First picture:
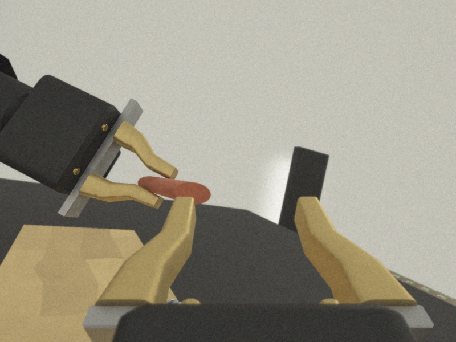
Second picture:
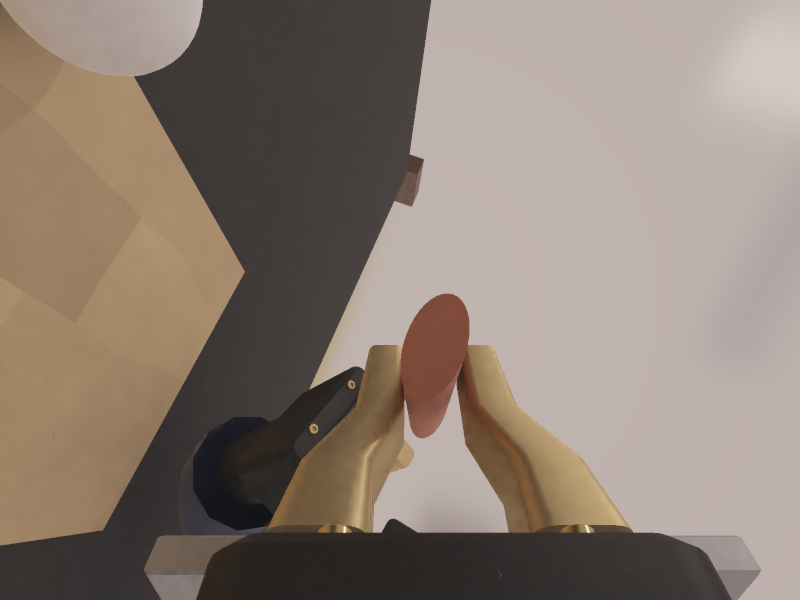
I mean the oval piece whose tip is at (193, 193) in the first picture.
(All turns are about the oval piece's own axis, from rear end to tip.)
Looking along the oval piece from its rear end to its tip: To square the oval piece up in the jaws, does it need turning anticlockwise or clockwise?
anticlockwise
